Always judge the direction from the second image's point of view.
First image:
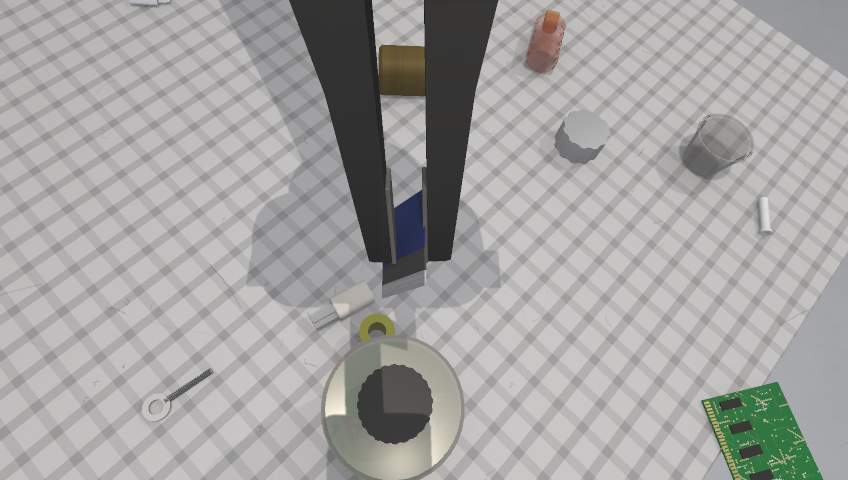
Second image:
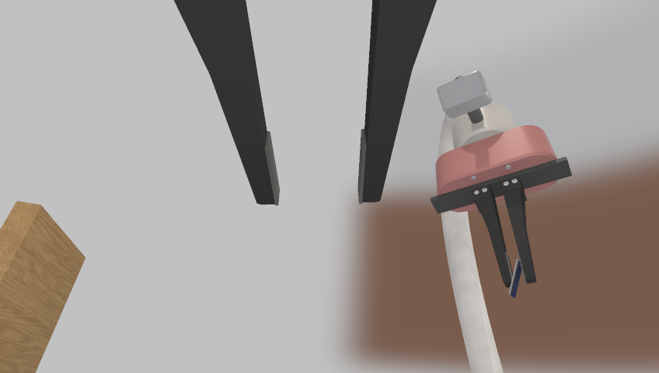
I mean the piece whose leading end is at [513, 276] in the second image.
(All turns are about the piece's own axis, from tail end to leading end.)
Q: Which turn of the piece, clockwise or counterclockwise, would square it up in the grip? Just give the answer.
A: counterclockwise
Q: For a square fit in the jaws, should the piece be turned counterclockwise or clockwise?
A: counterclockwise
